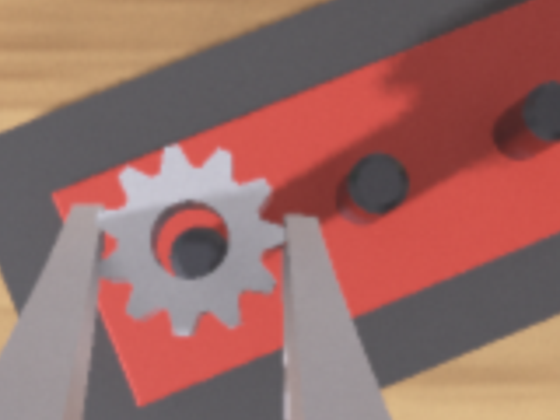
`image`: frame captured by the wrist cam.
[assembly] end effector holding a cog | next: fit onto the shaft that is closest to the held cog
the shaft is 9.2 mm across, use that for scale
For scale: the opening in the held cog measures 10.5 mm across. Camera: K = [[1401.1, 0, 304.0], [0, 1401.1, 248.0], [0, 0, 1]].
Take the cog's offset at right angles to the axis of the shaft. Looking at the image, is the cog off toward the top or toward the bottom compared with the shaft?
It's off toward the top of the image.

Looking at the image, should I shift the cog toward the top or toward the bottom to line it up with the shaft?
Shift it toward the bottom of the image.
